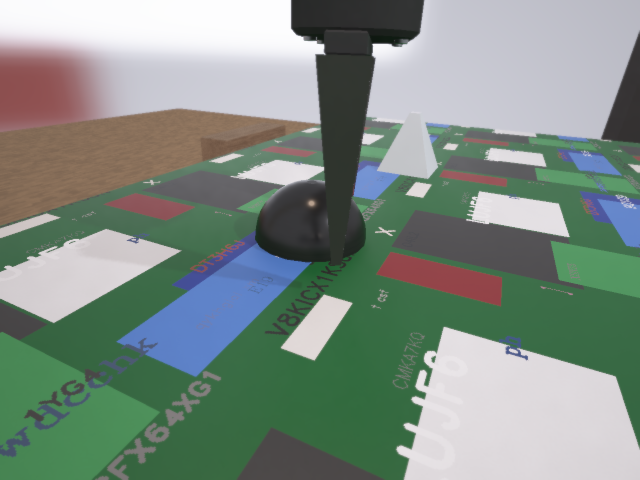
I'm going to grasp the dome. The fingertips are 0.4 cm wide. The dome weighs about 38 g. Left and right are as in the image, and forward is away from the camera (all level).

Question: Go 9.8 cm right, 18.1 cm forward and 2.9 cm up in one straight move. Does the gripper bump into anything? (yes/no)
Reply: yes
